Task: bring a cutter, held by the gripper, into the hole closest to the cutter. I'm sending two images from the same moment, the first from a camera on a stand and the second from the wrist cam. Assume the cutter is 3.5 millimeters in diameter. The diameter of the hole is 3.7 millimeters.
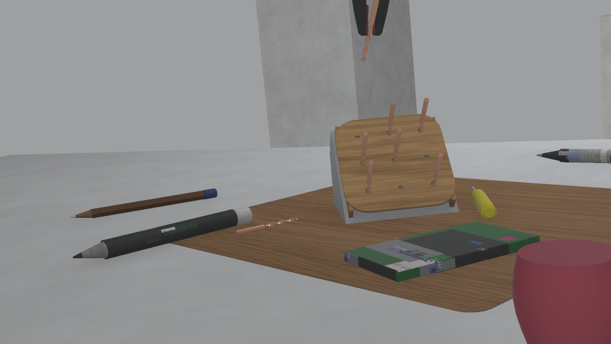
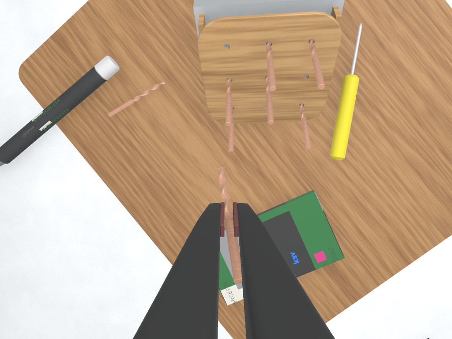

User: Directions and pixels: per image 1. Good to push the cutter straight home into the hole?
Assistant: No. Swing the cutter's tail end 6.5° left and 12.6° to the near side, pivoting on its leading end. Move the cutter 0.7 mm right. Then push it straight in.
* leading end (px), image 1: (363, 60)
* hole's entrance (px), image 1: (357, 137)
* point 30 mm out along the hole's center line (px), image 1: (359, 113)
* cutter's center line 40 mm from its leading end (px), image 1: (374, 9)
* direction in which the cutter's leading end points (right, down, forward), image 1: [-0.13, 0.70, 0.71]
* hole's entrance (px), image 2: (226, 46)
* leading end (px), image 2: (220, 168)
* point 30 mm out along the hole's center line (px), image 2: (225, 79)
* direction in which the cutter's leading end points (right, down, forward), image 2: [-0.12, -0.67, 0.73]
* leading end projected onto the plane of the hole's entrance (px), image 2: (225, 46)
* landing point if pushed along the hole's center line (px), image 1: (356, 137)
